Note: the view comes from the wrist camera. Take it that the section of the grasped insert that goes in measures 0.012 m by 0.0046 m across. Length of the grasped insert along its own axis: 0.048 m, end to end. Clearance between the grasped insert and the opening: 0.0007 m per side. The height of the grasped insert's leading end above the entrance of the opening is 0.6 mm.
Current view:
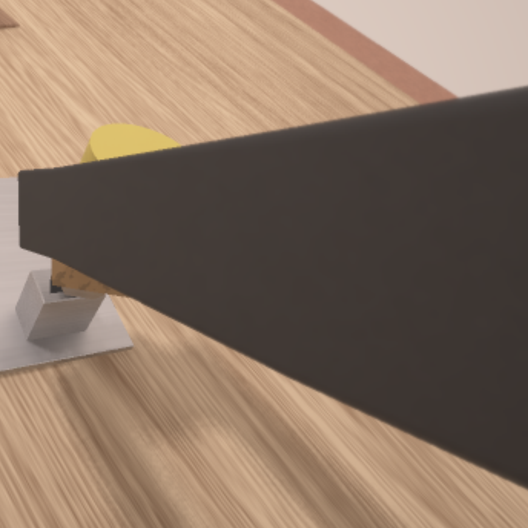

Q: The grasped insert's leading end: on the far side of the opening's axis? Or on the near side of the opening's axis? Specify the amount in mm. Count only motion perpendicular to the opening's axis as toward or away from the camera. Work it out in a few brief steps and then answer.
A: Tip at (78,292), opening at (69,282)
Gap along the axis ≈ 0.6 mm
Pushed straight in, it lands at (78,293)
Its miss has a component of 6.3 px to the near side
Scale that way ≈ 2.66 px/mm
Offset = 6.3 / 2.66 = 2.4 mm
Answer: 2.4 mm to the near side
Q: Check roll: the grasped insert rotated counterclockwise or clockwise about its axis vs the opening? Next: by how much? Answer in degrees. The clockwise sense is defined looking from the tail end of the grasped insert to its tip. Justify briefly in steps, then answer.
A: Across its tip, its midline runs from (64,290) to (92,294)
Matched to the opening, that would run from (65,294) to (91,291)
So it's rolled about 19° clockwise
Answer: 19 degrees clockwise
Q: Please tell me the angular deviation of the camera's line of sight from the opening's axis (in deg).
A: 44
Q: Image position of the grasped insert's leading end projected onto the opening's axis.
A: (69,280)
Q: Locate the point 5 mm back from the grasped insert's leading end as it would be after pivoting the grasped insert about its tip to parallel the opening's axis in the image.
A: (84,281)
